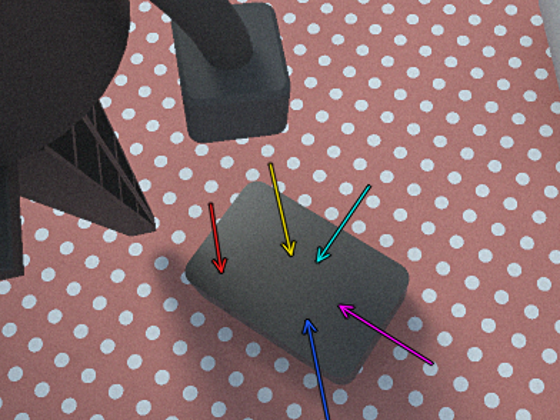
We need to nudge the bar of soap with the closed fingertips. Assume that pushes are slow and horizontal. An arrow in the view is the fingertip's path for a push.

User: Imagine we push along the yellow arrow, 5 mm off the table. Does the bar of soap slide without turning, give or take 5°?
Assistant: No
